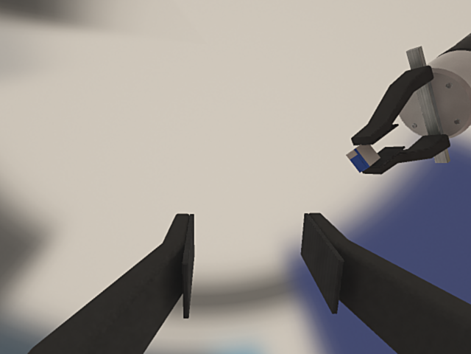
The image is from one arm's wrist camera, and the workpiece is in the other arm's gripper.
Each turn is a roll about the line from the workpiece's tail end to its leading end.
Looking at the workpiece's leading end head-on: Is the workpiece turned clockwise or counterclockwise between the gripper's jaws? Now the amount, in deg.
25° counterclockwise
